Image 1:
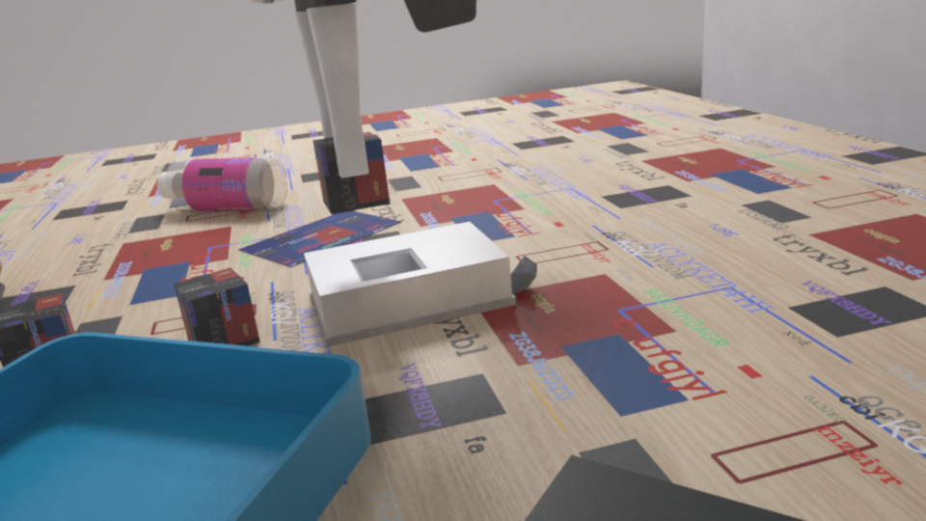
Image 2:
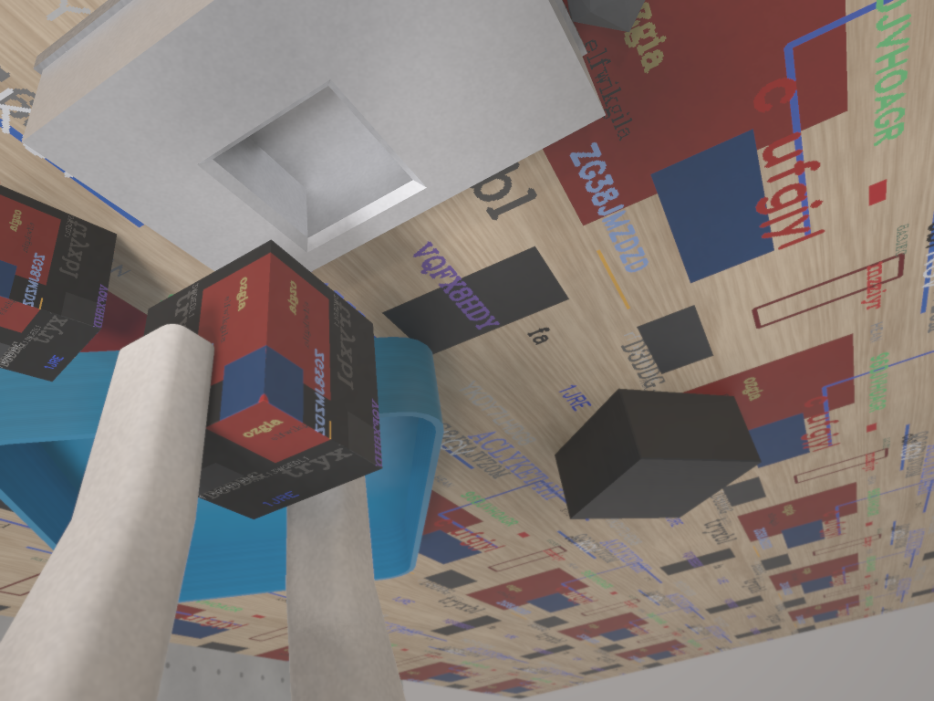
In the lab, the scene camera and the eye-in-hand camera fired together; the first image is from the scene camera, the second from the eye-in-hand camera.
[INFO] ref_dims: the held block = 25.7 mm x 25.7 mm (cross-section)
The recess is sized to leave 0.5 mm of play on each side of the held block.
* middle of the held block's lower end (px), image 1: [355, 203]
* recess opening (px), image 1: [387, 263]
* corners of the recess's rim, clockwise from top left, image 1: [353, 260], [408, 249], [423, 267], [364, 279]
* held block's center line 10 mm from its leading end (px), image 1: [352, 181]
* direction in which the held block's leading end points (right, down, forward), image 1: [0.10, 0.94, 0.33]
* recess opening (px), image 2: [317, 176]
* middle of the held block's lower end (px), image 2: [265, 316]
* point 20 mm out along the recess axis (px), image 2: [321, 255]
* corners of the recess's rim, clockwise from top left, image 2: [212, 166], [328, 92], [414, 186], [308, 244]
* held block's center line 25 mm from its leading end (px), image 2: [259, 447]
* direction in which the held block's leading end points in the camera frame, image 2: [-0.13, -0.80, 0.59]
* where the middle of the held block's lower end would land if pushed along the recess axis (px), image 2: [266, 191]
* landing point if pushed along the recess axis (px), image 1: [365, 265]
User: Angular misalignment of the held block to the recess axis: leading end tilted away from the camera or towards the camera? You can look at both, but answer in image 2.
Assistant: away
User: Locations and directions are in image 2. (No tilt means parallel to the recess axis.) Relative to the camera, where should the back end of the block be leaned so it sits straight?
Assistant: Away from the camera
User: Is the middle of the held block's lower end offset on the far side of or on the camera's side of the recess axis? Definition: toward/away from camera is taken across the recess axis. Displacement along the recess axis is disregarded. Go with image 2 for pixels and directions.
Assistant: far side
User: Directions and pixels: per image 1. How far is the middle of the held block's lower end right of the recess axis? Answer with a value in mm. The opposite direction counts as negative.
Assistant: -10.2
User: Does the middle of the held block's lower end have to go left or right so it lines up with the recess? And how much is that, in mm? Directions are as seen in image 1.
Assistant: right, 10.2 mm
